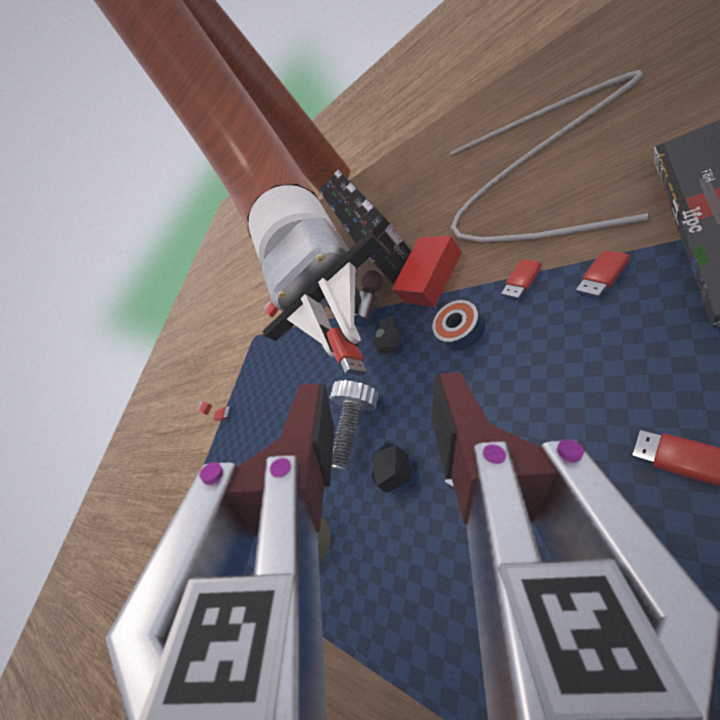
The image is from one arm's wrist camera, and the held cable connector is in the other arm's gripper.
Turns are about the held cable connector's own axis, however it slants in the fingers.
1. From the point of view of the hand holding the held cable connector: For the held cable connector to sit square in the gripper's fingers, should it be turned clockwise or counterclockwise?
Counterclockwise
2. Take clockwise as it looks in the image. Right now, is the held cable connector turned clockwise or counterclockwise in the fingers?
Counterclockwise
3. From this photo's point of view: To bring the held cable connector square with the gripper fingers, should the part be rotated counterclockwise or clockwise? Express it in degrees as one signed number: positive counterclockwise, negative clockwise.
-14
